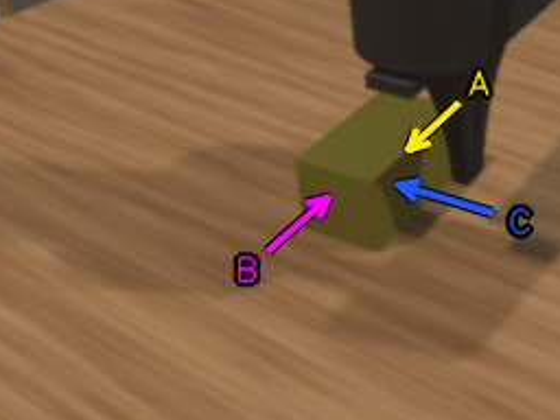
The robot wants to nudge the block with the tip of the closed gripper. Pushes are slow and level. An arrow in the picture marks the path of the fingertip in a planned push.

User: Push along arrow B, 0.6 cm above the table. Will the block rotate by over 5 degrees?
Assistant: Yes.
